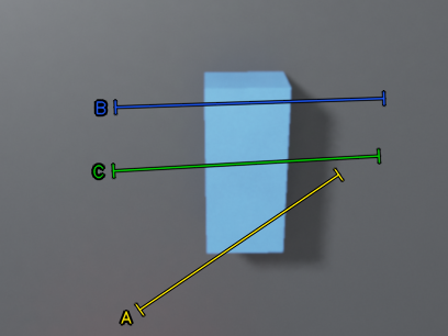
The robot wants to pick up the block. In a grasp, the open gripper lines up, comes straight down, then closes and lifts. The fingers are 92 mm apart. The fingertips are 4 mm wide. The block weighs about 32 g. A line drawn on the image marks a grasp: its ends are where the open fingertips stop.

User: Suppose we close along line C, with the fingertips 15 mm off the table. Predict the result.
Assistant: It's held firmly, and lifts cleanly.
